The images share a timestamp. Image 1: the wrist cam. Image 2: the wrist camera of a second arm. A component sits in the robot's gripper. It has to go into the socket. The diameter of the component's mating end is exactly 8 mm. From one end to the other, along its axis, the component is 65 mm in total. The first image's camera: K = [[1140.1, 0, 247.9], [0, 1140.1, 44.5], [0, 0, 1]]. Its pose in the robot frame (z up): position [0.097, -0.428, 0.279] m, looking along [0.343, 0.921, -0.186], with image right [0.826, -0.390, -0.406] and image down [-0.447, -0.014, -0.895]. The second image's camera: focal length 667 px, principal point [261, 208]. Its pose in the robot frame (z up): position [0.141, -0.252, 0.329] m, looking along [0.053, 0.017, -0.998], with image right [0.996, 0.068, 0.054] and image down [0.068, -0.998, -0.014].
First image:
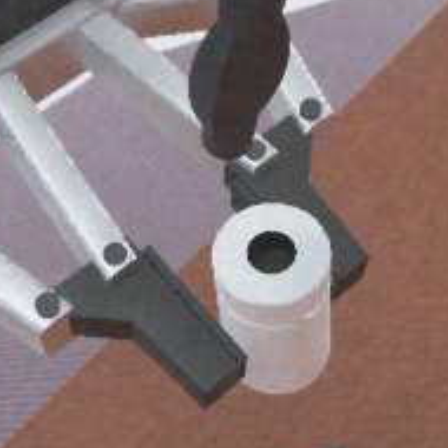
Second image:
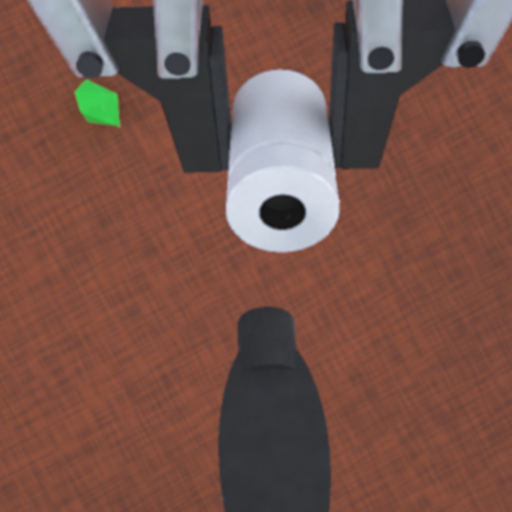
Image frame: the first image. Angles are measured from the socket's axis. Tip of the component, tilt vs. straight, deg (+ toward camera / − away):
-6.8°
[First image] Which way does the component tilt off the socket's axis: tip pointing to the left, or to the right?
Left
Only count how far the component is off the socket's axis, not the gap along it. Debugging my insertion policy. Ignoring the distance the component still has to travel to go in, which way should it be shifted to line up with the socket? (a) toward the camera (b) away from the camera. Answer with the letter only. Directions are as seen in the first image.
a
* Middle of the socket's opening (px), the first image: [271, 252]
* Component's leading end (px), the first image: [226, 138]
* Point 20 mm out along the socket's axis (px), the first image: [267, 185]
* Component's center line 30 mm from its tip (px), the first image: [247, 22]
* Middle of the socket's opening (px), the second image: [282, 212]
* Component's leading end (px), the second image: [265, 320]
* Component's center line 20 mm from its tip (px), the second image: [274, 465]
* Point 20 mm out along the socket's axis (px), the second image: [285, 296]
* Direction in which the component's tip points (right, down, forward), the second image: [-0.05, -0.77, 0.63]
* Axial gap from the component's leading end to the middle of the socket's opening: 30 mm
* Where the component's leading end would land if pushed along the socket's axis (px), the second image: [265, 189]
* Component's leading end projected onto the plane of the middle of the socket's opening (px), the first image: [237, 241]
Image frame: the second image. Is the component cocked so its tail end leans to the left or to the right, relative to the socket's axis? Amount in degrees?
Right, 2.7 degrees
